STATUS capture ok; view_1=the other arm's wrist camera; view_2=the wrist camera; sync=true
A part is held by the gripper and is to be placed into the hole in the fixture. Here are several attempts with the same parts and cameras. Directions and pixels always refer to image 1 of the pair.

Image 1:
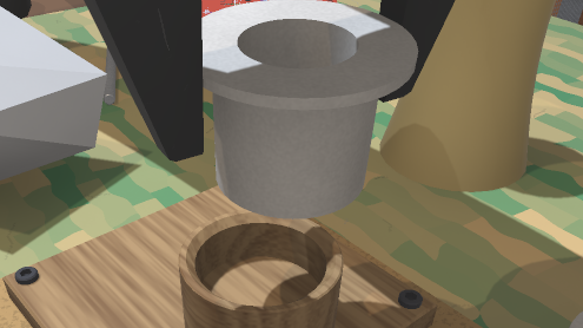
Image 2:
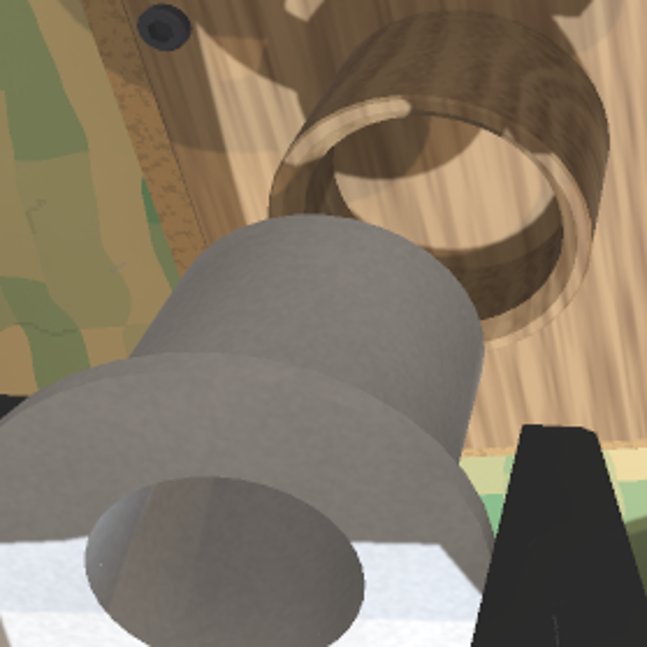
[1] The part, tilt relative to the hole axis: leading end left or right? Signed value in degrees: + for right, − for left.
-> 0
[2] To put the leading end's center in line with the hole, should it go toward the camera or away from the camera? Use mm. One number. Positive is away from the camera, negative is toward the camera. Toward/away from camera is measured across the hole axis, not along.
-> 0.0
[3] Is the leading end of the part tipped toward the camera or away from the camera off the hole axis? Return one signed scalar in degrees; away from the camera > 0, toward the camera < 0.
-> 3

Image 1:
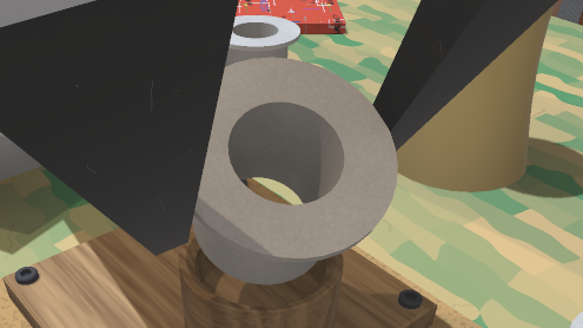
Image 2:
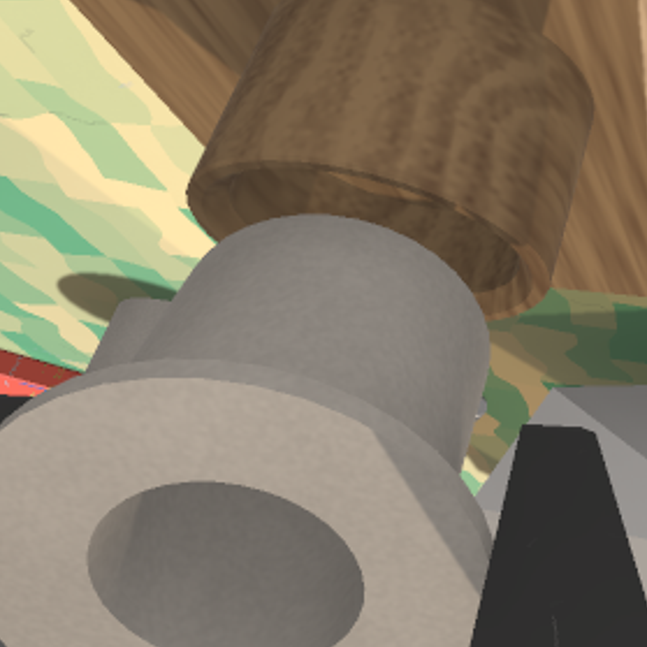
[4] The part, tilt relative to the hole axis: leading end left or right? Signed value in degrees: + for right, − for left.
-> -9
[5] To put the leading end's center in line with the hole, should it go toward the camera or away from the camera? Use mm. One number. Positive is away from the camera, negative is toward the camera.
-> -0.1
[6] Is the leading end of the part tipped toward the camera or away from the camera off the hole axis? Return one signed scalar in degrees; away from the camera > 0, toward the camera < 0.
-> 28
